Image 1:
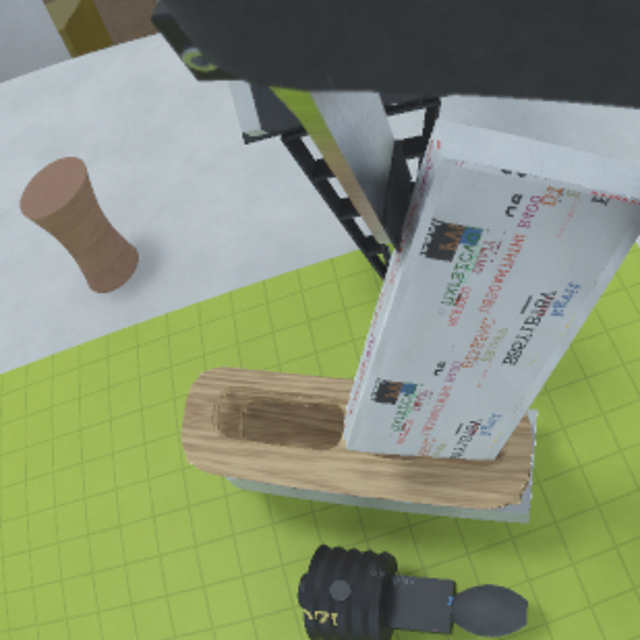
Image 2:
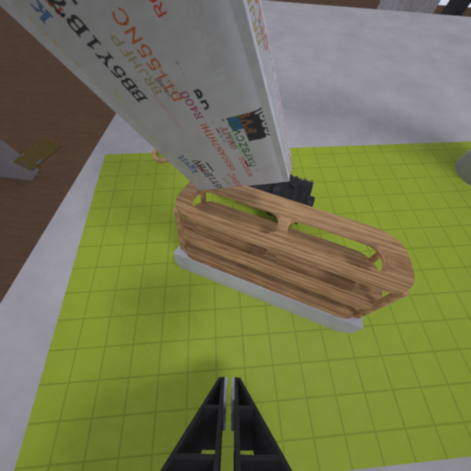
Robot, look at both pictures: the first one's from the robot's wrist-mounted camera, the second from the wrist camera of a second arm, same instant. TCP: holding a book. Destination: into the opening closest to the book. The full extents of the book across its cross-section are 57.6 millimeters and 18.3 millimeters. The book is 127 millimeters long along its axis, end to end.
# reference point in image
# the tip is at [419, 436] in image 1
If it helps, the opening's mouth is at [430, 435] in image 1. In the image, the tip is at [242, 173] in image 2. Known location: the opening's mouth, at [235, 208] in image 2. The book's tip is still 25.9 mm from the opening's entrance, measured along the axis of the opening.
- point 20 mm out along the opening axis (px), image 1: [422, 429]
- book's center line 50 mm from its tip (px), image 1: [457, 355]
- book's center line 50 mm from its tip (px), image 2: [194, 95]
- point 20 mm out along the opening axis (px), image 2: [239, 184]
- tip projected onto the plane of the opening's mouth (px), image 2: [237, 205]
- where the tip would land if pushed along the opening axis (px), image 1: [429, 443]
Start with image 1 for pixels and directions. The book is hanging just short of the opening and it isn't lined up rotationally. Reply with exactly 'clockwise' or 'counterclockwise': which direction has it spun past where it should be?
counterclockwise
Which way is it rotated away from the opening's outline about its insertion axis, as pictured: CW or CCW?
CCW
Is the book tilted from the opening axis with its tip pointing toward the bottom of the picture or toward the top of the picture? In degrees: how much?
down, 26°
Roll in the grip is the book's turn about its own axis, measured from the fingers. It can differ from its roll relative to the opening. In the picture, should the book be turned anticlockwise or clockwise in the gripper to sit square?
clockwise
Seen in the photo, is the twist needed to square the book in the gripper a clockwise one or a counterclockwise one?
It's a clockwise twist.
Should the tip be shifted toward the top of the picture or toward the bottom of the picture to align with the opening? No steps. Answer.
up
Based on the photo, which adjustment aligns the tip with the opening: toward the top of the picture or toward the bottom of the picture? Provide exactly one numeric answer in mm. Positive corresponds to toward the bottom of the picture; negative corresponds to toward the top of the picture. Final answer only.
-3
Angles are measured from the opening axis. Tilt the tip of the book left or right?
Right
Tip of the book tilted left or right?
Left
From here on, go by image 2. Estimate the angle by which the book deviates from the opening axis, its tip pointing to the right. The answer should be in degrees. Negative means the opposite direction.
26
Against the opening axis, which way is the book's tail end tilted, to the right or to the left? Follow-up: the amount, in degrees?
left, 26°
